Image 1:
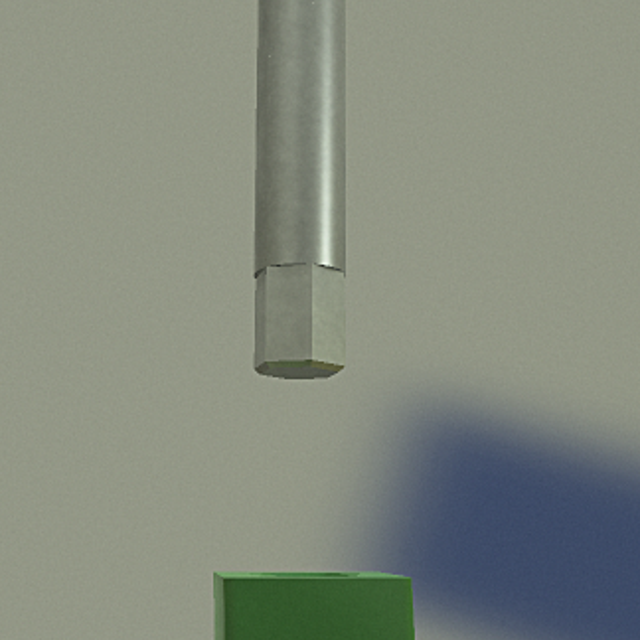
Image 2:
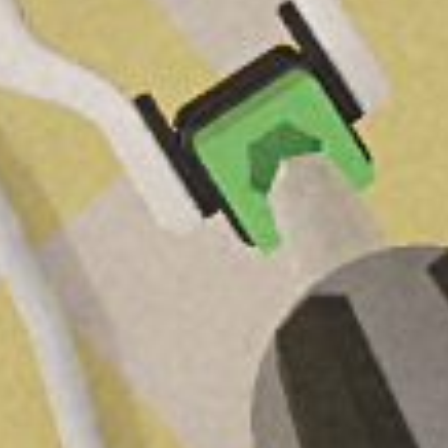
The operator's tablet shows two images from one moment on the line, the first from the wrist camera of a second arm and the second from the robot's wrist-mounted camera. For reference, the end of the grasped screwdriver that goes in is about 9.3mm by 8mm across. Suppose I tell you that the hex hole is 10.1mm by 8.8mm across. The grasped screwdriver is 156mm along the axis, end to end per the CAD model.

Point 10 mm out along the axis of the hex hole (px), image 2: (297, 177)
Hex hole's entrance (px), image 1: (305, 574)
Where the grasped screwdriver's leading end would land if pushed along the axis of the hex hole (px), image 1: (304, 574)
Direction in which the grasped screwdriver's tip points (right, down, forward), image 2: [-0.11, 0.02, 0.99]
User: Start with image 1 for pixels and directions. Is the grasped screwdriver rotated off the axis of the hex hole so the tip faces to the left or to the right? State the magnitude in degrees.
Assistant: Left, 2 degrees
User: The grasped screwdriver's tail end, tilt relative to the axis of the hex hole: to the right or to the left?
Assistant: Right
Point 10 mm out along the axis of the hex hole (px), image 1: (302, 469)
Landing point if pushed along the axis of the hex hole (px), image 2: (288, 164)
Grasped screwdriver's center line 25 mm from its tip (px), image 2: (330, 236)
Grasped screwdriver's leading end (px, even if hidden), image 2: (307, 189)
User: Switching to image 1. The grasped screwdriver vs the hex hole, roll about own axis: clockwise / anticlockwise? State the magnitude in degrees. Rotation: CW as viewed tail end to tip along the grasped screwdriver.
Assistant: Clockwise, 23 degrees
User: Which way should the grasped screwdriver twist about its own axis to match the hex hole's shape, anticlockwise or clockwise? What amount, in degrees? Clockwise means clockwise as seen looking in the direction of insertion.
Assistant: Anticlockwise, 23 degrees
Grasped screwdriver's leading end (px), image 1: (298, 373)
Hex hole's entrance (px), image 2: (287, 165)
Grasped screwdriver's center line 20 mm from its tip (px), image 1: (300, 182)
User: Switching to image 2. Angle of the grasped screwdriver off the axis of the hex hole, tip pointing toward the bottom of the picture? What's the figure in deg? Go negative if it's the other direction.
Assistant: -1
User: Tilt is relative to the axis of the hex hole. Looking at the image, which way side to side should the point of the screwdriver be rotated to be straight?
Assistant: Left
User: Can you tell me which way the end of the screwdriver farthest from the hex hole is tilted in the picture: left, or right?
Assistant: Left
